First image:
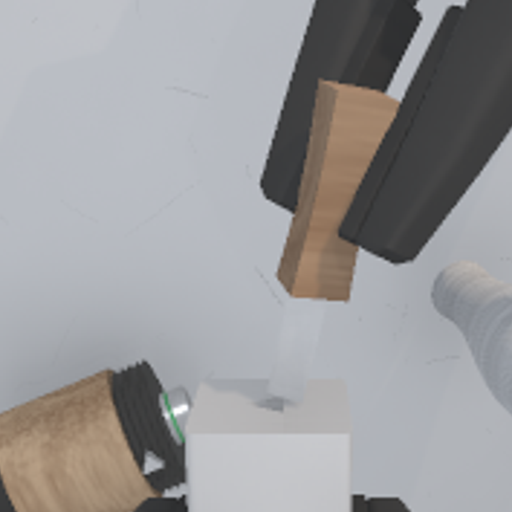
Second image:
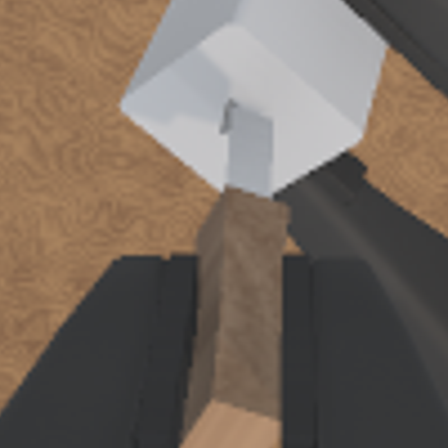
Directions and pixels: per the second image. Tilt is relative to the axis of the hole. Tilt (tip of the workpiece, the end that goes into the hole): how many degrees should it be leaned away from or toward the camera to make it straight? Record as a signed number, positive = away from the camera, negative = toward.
-8°

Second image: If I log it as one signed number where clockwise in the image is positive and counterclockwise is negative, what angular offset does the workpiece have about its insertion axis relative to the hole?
-18°

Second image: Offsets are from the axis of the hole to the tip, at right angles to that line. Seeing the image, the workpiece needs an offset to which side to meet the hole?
The left

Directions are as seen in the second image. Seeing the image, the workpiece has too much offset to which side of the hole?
The right

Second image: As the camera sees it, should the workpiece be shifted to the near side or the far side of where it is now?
the far side

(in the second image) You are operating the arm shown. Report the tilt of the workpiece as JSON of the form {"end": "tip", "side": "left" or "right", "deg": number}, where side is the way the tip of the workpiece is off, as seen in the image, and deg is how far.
{"end": "tip", "side": "left", "deg": 11}
